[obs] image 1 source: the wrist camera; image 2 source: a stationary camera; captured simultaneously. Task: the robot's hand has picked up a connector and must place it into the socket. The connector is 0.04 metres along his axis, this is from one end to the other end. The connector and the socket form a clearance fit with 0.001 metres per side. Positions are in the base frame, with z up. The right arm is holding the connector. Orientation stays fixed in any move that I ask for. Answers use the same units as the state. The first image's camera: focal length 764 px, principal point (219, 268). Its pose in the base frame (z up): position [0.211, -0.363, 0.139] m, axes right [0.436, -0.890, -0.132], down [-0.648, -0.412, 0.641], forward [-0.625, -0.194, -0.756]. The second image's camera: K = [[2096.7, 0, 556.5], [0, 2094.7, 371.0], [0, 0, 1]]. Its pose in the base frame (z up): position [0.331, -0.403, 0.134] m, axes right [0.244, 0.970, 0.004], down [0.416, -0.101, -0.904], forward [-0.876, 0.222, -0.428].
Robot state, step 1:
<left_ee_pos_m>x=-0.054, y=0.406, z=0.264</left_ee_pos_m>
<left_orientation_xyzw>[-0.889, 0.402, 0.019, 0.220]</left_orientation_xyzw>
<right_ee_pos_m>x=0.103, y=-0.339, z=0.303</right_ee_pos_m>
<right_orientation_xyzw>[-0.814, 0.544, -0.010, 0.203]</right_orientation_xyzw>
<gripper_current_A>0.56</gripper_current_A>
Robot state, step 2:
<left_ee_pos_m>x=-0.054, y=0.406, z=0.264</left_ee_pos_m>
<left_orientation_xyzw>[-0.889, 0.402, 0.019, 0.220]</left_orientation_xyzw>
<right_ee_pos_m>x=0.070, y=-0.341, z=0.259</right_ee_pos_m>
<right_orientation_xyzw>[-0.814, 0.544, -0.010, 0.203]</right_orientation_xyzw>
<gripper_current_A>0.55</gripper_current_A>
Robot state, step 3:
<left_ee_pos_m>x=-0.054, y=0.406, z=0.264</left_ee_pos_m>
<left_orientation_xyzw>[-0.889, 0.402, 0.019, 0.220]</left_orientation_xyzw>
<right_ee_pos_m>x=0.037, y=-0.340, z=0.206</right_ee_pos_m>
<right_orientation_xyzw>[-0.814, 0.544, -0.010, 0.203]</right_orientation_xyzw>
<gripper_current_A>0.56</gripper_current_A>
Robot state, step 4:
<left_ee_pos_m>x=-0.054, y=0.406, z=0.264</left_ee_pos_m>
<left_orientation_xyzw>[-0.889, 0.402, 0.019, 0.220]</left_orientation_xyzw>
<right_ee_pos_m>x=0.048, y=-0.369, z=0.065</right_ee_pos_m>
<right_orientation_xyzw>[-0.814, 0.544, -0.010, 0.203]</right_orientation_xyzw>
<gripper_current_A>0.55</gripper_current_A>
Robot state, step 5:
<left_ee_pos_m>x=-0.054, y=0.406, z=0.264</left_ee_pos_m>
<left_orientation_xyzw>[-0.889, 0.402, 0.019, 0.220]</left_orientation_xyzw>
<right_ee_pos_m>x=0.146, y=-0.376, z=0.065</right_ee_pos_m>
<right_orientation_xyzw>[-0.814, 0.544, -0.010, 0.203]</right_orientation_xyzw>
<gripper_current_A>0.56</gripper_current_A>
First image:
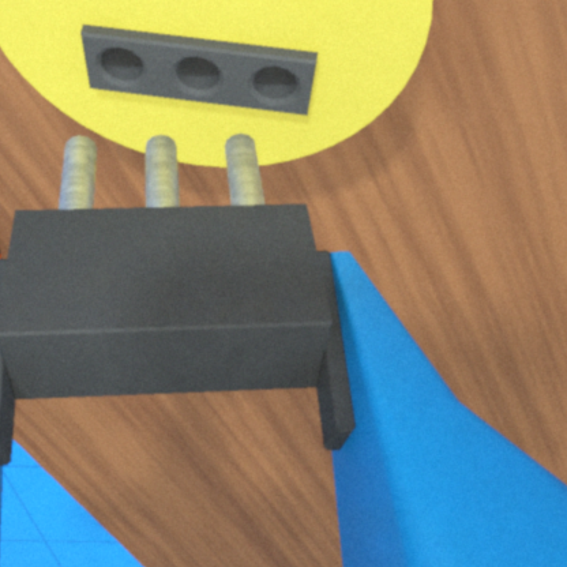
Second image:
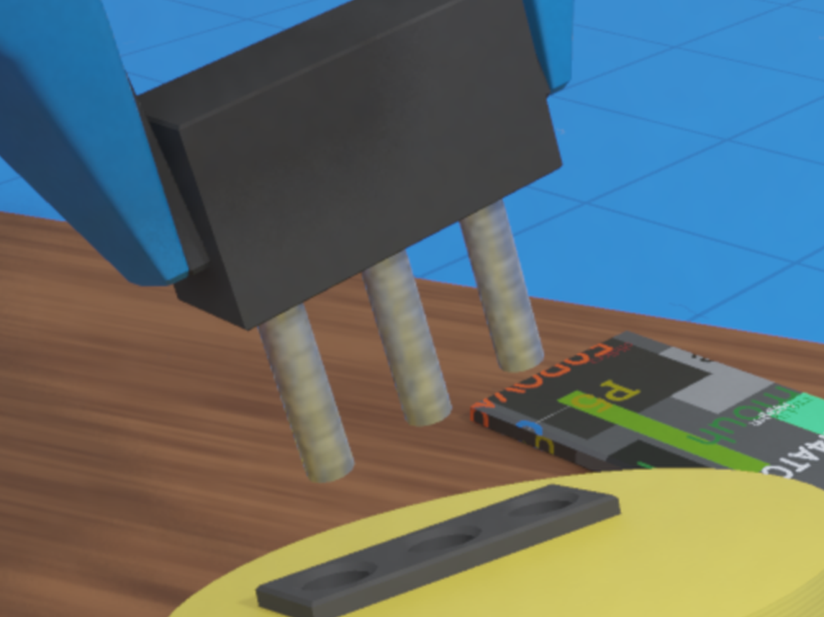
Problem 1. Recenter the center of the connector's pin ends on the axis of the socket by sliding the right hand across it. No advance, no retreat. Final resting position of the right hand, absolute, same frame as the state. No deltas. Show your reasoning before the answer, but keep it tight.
Now at x=0.146, y=-0.376, z=0.065
Move by x=0.005, y=-0.002, z=0.001
x: 0.146 + 0.005 = 0.151
y: -0.376 - 0.002 = -0.378
z: 0.065 + 0.001 = 0.066
Final answer: x=0.151, y=-0.378, z=0.066
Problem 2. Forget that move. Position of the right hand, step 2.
x=0.070, y=-0.341, z=0.259
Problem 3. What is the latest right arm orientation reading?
[-0.814, 0.544, -0.010, 0.203]
